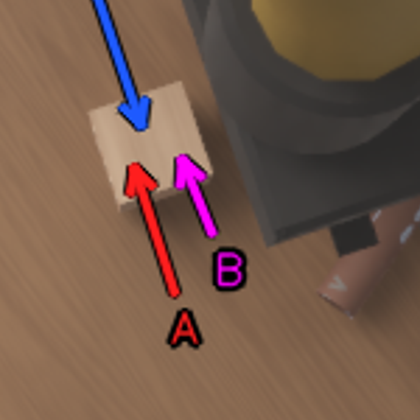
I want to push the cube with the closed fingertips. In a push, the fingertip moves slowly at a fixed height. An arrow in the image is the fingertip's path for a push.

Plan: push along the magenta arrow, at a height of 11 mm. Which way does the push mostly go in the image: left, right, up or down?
up

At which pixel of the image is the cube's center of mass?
(149, 148)

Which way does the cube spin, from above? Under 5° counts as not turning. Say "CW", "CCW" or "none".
CCW
